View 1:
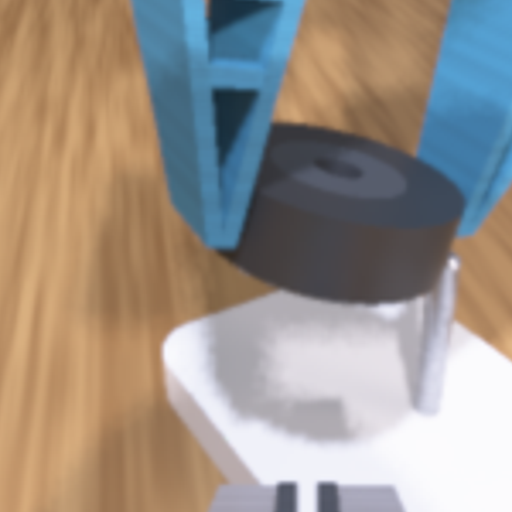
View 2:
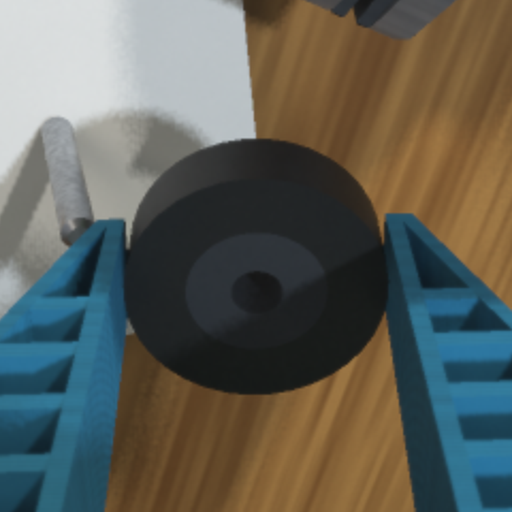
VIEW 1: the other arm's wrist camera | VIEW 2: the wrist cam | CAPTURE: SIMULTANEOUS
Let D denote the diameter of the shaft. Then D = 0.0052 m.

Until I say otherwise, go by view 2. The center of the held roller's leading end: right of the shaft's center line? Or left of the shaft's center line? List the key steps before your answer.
Leading end at (256, 244), shaft at (79, 236)
Gap along the axis ≈ 9.1 mm
Pushed straight on, it lands at (241, 210)
Its miss has a component of 161.9 px right
Scale that way ≈ 7.03 px/mm
Offset = 161.9 / 7.03 = 23.0 mm
Answer: right

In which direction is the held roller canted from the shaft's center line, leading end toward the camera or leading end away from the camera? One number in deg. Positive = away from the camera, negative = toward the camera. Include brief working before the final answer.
Leading end at (256, 244)
10 mm back along its center line: (256, 287)
If it were straight, that would be at (274, 286)
The difference has a component of 3.6 px toward the camera
At about 5.93 px/mm, that's 3.6 / 5.93 = 0.6 mm
Its rear end leans asin(0.6 / 10) = 3° that way, so its leading end points away from the camera
Answer: +3

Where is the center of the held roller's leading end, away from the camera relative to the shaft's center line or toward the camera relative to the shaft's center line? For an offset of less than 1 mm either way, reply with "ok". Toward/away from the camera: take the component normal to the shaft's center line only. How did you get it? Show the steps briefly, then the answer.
View 2: leading end at (256, 244), shaft at (79, 236)
View 1: leading end at (319, 242), shaft at (445, 254)
Let g be the gap along the axis, d the offset away from view 2's camera, and s the offset to the right in view 2
s ≈ 23.0 mm
In view 2 it looks 6.4 mm out along the axis: 0.56 g + 0.82 d - 0.1 s = 6.4
In view 1 it looks -0.5 mm out along the axis: 0.85 g + 0.31 d - 0.42 s = -0.5
Solving: g = 9.2 mm, d = 4.3 mm
Answer: away

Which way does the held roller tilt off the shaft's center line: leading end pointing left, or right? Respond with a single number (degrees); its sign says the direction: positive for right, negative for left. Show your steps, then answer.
Leading end at (256, 244)
10 mm back along its center line: (256, 287)
If it were straight, that would be at (274, 286)
The difference has a component of 17.1 px left
At about 7.56 px/mm, that's 17.1 / 7.56 = 2.3 mm
Its rear end leans asin(2.3 / 10) = 13° that way, so its leading end points right
Answer: +13
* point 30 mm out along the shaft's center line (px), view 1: (468, 70)
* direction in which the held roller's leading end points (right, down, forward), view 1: [-0.22, 0.88, 0.41]
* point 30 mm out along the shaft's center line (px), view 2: (108, 373)
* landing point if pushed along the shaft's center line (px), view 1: (317, 295)

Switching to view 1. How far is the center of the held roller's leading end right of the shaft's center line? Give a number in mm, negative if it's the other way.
-18.7

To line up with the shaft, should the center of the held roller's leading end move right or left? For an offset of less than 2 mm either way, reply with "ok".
right
